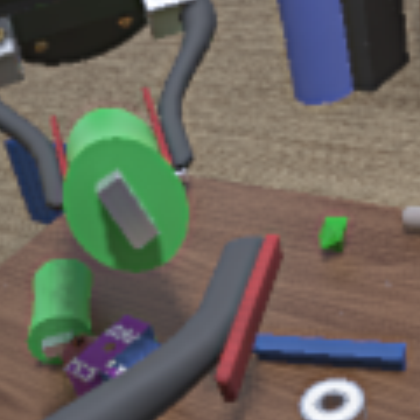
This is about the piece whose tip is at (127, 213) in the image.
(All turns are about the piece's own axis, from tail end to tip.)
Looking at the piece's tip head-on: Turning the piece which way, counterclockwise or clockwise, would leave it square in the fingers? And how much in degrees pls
clockwise, 17°
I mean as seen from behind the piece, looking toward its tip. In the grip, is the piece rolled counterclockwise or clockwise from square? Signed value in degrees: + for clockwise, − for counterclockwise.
17
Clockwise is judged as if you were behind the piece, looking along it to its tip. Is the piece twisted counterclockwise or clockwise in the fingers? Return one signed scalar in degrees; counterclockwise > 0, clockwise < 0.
-17
